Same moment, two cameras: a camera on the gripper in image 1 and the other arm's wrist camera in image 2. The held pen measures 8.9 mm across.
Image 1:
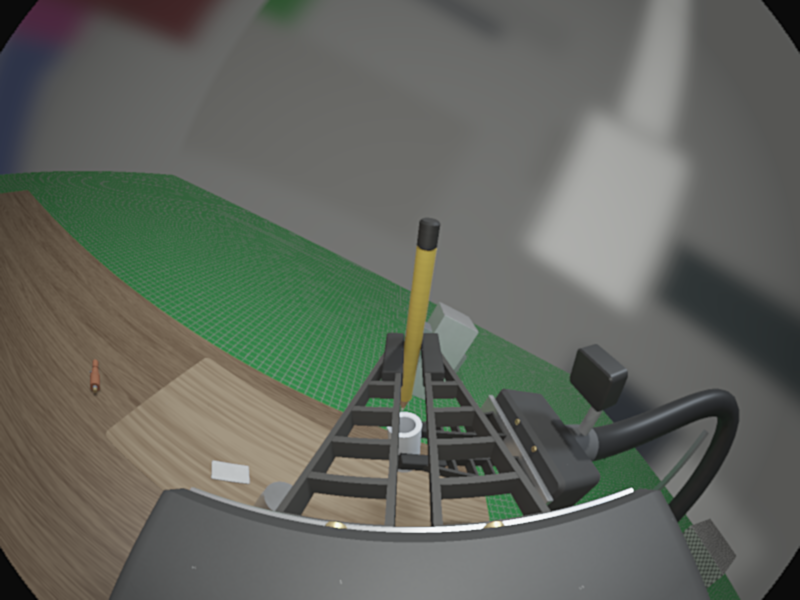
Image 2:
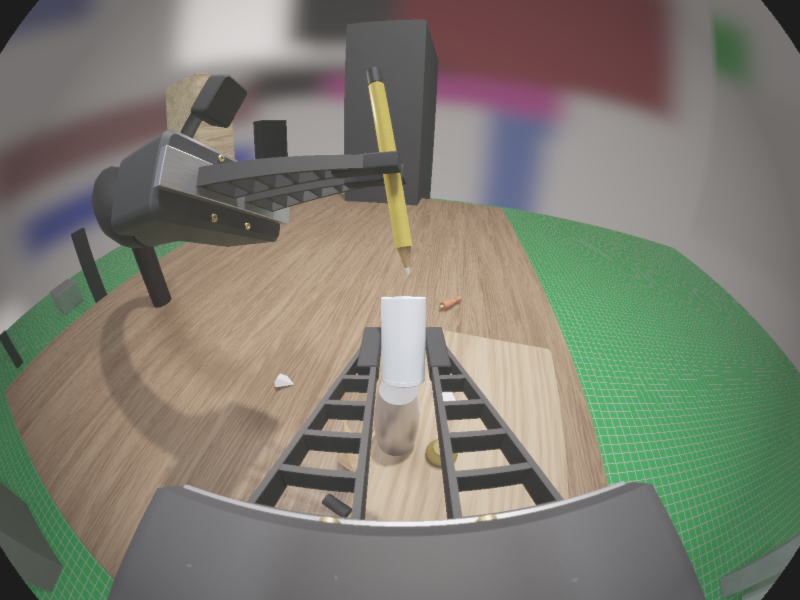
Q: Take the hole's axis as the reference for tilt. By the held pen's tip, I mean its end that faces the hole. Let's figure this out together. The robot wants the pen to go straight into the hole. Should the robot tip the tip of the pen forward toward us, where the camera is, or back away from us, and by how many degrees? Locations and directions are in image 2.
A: Forward toward us, 4 degrees.

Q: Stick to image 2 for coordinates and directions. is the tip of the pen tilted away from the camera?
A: yes

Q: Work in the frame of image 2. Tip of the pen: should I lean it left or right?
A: Left.

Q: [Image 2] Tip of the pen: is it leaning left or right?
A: Right.

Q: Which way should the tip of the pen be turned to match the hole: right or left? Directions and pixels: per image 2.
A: Left

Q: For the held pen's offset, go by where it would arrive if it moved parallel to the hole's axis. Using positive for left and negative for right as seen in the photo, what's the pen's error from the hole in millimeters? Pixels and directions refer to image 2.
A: -2 mm

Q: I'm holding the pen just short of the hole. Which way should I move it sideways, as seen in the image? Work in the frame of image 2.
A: Left.

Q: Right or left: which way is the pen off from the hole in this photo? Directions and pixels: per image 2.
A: It's off to the right.
